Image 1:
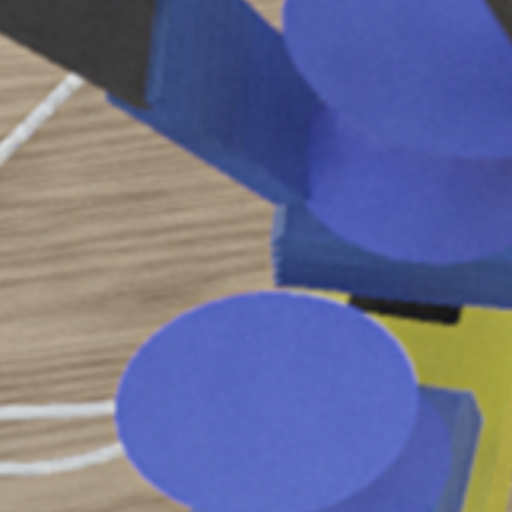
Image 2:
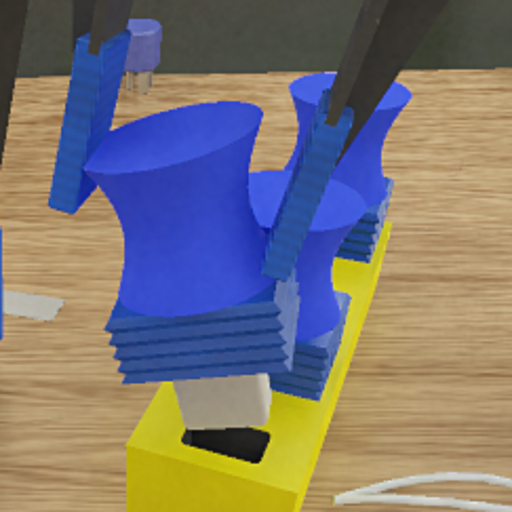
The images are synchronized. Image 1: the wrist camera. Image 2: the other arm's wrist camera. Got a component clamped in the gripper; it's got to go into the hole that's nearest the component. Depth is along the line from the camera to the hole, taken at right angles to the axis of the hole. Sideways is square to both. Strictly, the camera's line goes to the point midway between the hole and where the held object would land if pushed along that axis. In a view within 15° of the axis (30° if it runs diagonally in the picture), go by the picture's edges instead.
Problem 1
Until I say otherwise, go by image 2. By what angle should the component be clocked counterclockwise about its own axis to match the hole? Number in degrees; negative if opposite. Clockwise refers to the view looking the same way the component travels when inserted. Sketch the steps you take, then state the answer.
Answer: Across its lower end, its midline runs from (189, 415) to (268, 410)
Matched to the hole, that would run from (191, 411) to (266, 415)
So it's rolled about 10° counterclockwise
Final answer: -10
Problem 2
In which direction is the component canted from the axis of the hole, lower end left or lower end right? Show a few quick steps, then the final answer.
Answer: Lower end at (228, 413)
50 mm back along its center line: (195, 261)
If it were straight, that would be at (246, 262)
The difference has a component of 51.6 px left
At about 4.01 px/mm, that's 51.6 / 4.01 = 12.9 mm
Its top leans asin(12.9 / 50) = 15° that way, so its lower end points right
Final answer: Right
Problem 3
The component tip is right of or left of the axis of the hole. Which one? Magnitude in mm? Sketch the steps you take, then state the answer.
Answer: Lower end at (228, 413), hole at (225, 438)
Gap along the axis ≈ 10.2 mm
Pushed straight in, it lands at (225, 438)
Its miss has a component of 0.7 px left
Scale that way ≈ 3.33 px/mm
Offset = 0.7 / 3.33 = 0.2 mm
Final answer: 0.2 mm left
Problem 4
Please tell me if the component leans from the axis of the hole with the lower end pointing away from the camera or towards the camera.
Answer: Towards
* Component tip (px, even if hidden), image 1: (402, 270)
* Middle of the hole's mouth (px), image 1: (410, 289)
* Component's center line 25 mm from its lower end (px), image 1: (413, 220)
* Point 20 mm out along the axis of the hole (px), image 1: (392, 250)
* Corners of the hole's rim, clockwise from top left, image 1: (362, 251), (473, 269), (458, 328), (344, 310)
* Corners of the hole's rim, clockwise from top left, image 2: (194, 412), (272, 433), (259, 465), (178, 443)
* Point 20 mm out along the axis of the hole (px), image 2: (232, 387)
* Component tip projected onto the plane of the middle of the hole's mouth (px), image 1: (411, 289)
